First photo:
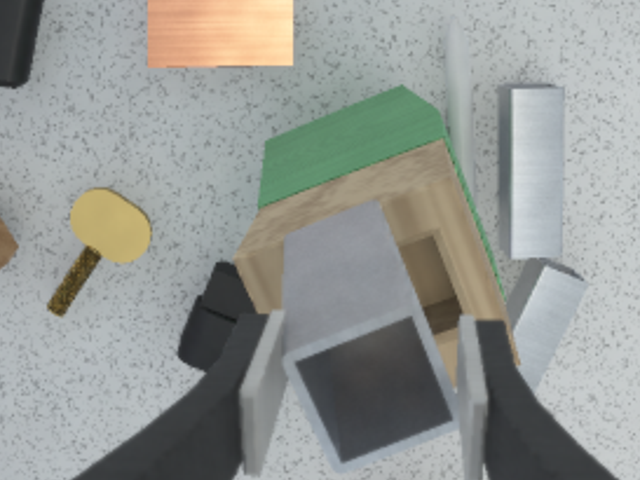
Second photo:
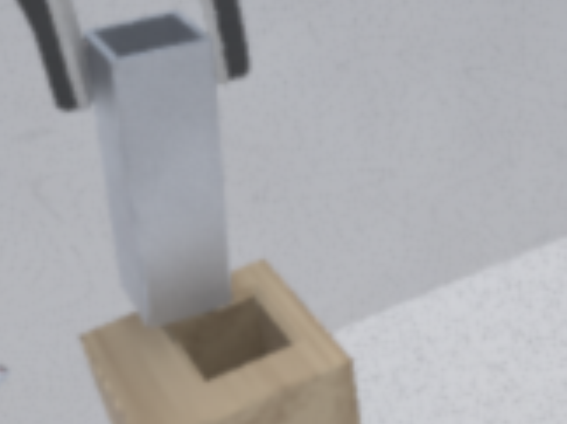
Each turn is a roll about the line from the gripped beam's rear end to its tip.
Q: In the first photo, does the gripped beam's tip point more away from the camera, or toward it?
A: away
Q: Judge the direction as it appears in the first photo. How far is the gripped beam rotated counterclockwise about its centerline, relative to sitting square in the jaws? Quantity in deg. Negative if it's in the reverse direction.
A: 22
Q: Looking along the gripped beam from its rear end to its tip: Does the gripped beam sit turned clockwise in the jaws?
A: no
